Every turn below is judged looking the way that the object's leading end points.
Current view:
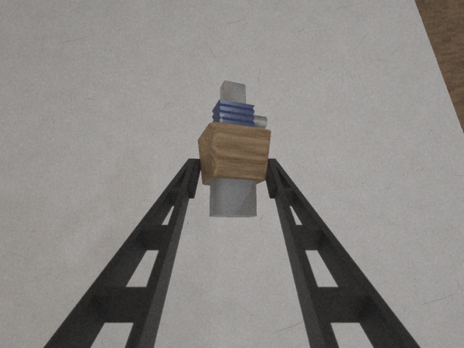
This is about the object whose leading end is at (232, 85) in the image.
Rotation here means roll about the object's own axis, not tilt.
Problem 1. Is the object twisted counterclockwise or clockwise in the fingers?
Clockwise
